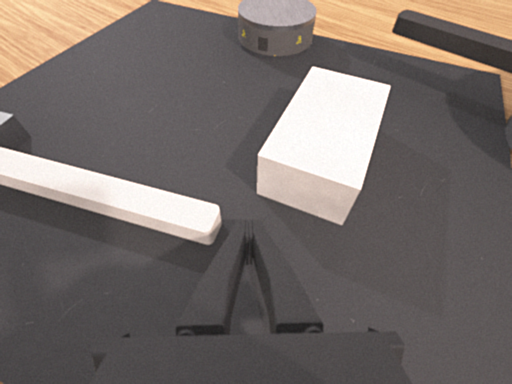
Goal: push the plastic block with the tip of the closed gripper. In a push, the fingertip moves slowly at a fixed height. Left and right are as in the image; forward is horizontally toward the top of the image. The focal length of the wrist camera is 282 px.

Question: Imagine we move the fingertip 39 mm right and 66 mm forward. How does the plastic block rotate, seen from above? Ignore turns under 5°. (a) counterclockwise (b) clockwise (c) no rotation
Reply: b

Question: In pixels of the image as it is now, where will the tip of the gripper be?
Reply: (303, 152)

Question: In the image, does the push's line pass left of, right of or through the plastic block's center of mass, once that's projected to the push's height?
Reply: Left of it

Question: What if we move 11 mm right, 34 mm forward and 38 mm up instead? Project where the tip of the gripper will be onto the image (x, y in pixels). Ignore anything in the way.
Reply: (269, 145)

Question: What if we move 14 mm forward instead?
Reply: (249, 212)

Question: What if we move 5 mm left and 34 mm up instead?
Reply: (239, 199)

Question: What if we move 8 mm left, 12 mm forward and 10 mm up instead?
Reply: (235, 206)

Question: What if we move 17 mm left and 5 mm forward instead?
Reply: (221, 225)
